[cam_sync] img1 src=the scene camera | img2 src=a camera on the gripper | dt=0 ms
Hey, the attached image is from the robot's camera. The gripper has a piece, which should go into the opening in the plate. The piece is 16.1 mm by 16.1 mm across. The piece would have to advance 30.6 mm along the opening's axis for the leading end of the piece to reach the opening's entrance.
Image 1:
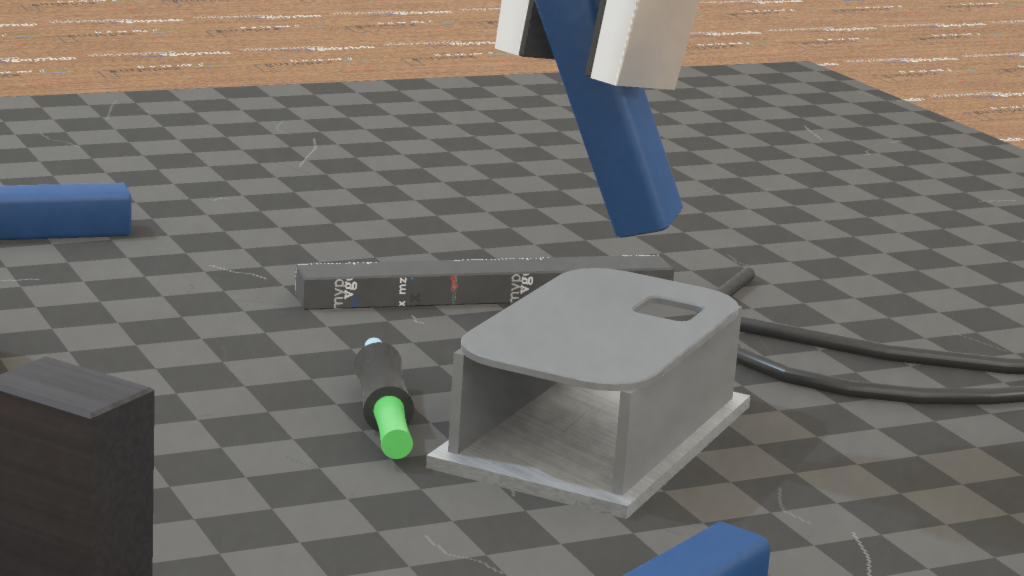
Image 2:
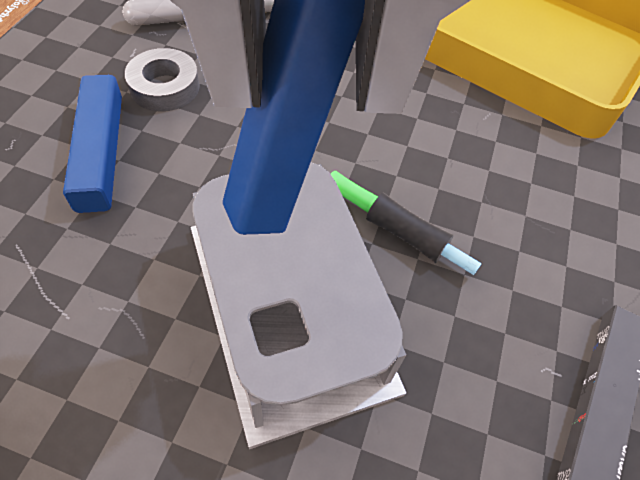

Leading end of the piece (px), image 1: (650, 223)
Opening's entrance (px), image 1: (668, 308)
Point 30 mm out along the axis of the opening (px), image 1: (677, 206)
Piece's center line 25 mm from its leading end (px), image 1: (621, 138)
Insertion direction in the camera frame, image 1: [-0.06, 0.95, 0.32]
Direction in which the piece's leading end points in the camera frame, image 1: [0.33, 0.89, 0.32]
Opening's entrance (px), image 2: (278, 326)
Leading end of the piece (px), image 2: (253, 217)
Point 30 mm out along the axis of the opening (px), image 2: (278, 282)
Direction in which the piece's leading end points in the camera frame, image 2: [-0.31, 0.73, 0.61]
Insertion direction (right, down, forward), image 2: [-0.06, 0.54, 0.84]
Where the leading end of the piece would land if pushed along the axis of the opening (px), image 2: (257, 269)
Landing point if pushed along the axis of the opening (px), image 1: (640, 330)
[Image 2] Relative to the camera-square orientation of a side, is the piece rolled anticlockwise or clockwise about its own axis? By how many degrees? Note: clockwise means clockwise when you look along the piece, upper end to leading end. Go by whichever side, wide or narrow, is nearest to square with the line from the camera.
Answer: 29 degrees anticlockwise
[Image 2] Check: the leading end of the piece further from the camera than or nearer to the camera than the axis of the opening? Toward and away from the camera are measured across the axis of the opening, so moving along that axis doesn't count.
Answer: Further
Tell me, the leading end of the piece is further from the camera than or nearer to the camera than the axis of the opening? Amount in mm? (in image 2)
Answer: 21.4 mm further
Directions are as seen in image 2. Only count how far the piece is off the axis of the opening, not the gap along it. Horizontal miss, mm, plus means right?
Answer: -6.0 mm
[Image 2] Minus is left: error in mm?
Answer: -6.0 mm
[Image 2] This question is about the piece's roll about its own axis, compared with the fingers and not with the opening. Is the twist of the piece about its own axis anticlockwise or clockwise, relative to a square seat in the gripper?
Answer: Anticlockwise
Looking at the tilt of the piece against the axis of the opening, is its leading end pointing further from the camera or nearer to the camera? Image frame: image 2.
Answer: Nearer
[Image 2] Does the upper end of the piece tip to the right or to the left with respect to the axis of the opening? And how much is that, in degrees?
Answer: 16 degrees right
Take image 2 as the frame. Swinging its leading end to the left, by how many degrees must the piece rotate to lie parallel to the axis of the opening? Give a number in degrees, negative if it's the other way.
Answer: -16
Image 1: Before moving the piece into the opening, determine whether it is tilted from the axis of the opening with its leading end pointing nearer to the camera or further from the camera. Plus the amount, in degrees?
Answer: 4 degrees further
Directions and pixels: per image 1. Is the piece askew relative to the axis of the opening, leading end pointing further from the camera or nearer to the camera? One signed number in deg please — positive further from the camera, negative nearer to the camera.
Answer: 4
